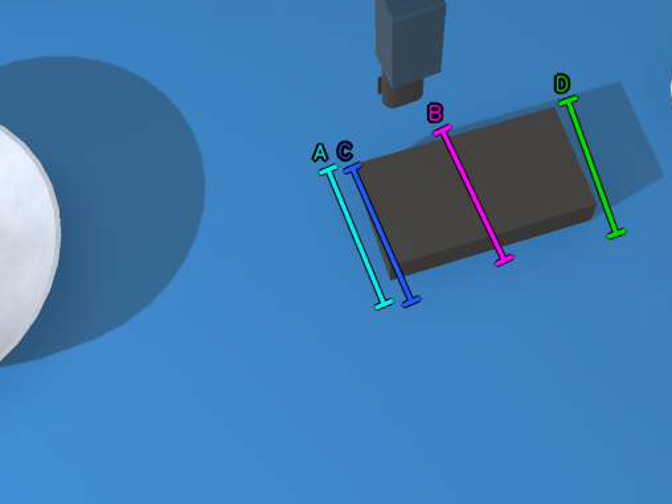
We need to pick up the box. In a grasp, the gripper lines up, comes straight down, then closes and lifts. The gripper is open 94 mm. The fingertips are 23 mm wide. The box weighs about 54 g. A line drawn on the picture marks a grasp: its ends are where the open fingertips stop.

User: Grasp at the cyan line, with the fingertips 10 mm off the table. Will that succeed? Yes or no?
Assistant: No
